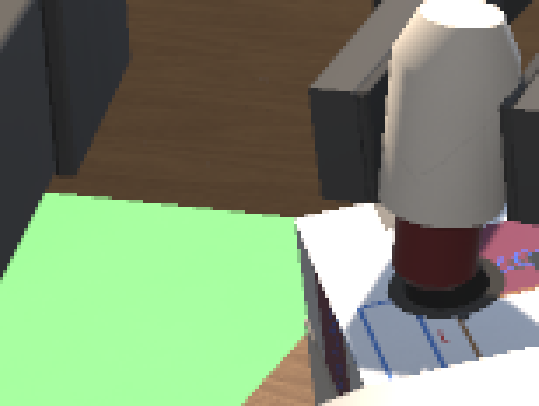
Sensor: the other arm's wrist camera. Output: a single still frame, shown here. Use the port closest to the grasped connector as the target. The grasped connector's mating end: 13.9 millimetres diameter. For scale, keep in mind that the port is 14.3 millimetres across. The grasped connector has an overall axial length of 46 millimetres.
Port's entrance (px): (446, 284)
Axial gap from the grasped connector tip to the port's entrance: 5 mm
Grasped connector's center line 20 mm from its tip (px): (445, 164)
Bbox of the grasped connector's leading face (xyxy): [403, 261, 463, 291]
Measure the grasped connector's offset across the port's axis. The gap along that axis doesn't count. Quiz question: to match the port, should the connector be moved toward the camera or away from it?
Away from it
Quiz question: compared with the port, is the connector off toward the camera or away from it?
Toward it
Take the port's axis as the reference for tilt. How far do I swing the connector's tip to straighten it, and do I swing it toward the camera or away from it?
3°, away from the camera
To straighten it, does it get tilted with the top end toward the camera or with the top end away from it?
Top toward
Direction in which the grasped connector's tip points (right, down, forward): [-0.10, 0.93, 0.35]
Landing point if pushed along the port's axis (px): (435, 300)
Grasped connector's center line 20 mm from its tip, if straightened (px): (422, 167)
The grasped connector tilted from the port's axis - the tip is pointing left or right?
Left
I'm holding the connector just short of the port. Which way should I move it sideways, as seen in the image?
Right.
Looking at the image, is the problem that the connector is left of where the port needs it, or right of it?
It's left of it.
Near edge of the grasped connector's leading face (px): (434, 291)
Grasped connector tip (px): (433, 275)
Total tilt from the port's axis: 11°
